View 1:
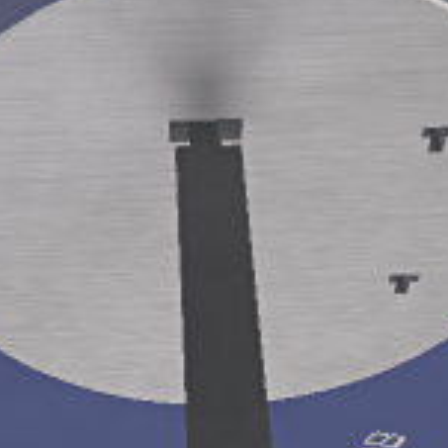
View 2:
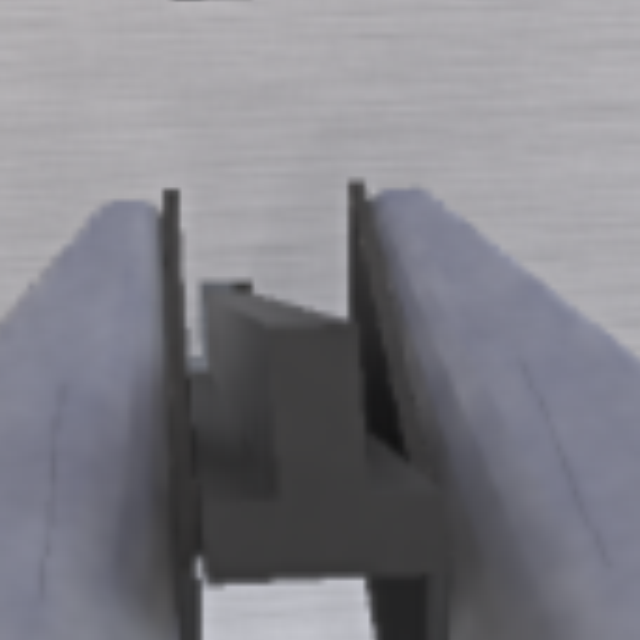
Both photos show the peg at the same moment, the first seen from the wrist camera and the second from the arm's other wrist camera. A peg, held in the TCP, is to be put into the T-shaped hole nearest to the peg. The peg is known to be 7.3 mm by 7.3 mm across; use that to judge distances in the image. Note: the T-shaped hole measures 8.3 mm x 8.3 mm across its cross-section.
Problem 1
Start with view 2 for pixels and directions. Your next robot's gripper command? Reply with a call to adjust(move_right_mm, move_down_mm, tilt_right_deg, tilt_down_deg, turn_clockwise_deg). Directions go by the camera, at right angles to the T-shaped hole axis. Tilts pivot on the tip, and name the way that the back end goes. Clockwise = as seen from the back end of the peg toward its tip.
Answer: adjust(0.1, -0.2, 0, 0, 0)
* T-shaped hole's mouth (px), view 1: [205, 146]
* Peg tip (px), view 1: [208, 168]
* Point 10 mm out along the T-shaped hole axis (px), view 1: [210, 211]
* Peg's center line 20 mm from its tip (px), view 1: [218, 312]
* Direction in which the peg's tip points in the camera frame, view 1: [-0.06, -0.76, 0.64]
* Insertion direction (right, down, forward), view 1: [-0.06, -0.76, 0.64]
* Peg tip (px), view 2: [228, 348]
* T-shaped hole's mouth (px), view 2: [227, 342]
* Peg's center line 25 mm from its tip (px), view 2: [245, 366]
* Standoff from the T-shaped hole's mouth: 3.7 mm
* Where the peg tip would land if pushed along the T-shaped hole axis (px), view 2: [226, 345]
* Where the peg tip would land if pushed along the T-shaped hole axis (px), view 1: [206, 145]
